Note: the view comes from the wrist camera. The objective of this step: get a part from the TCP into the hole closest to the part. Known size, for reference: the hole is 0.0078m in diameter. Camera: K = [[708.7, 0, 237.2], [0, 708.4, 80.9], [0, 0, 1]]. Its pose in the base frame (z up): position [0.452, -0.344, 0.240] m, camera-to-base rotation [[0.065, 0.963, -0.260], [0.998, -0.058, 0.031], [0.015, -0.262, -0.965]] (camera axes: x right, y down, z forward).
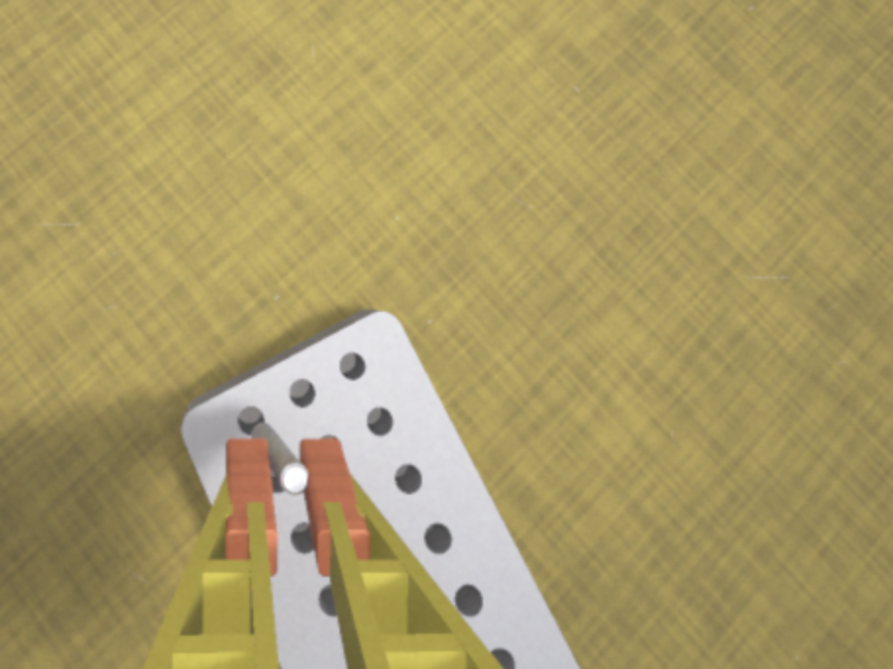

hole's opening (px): [251, 420]
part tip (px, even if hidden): [262, 434]
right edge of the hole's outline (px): [264, 420]
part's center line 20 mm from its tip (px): [277, 454]
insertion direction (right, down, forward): [-0.01, 0.26, 0.97]
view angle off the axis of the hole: 11 degrees
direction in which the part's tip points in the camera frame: [-0.14, 0.23, 0.96]
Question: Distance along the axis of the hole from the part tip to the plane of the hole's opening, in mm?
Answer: Hard to tell when looking along the axis: probably 0 to 18 mm. A look from the side would settle it.
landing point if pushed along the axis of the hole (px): [260, 424]
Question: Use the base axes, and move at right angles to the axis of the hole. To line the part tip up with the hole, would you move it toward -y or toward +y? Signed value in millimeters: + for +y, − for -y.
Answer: -2.5
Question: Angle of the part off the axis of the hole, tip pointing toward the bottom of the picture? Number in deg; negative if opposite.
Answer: -2
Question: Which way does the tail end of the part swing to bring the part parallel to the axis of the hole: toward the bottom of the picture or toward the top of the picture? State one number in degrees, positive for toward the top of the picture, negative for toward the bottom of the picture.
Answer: 2
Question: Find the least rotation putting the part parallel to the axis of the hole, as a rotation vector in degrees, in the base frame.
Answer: [7, -2, 0]
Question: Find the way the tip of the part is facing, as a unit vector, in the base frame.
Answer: [-0.04, -0.13, -0.99]
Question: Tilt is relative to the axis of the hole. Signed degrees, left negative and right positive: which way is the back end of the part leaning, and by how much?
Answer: +7°
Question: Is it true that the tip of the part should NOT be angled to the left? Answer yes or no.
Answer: yes
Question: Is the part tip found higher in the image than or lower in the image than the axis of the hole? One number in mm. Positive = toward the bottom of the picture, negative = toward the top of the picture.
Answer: 1.0
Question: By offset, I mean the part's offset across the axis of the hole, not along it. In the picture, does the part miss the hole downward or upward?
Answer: It misses downward in the picture.
